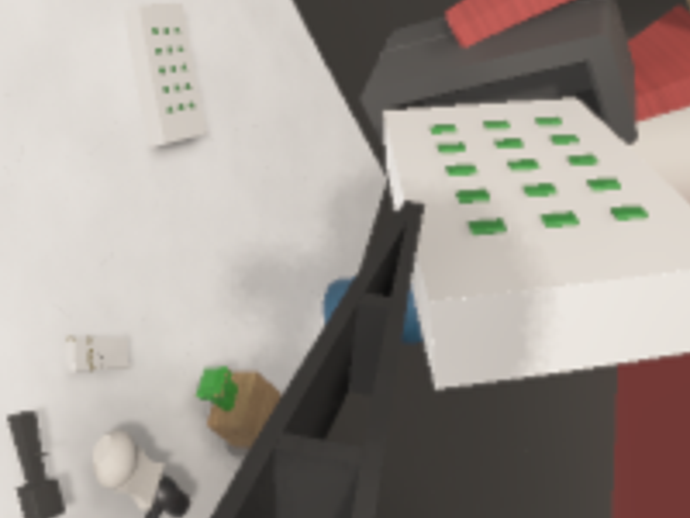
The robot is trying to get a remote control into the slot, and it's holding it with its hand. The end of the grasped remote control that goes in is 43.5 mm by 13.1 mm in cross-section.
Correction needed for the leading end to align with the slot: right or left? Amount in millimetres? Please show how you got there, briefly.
Leading end at (482, 132), slot at (498, 117)
Gap along the axis ≈ 8.7 mm
Pushed straight in, it lands at (487, 111)
Its miss has a component of 12.0 px left
Scale that way ≈ 4.29 px/mm
Offset = 12.0 / 4.29 = 2.8 mm
Final answer: 2.8 mm right
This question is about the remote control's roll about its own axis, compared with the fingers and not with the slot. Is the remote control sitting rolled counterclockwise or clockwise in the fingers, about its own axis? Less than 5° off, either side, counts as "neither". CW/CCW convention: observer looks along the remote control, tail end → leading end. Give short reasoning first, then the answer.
Across its leading end, its midline runs from (385, 140) to (575, 125)
Square in the fingers, that would run from (386, 118) to (572, 146)
So it's rolled about 13° counterclockwise
Final answer: Counterclockwise
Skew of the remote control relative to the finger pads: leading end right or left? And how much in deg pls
10° left
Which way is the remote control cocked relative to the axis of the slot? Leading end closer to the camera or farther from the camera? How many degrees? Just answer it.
21° farther
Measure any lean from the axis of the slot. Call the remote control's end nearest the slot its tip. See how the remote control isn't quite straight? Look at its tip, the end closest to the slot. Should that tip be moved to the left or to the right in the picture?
Right
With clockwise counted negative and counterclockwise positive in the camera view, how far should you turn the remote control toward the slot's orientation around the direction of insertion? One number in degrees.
+19°
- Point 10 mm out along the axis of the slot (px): (492, 142)
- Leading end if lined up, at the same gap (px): (493, 139)
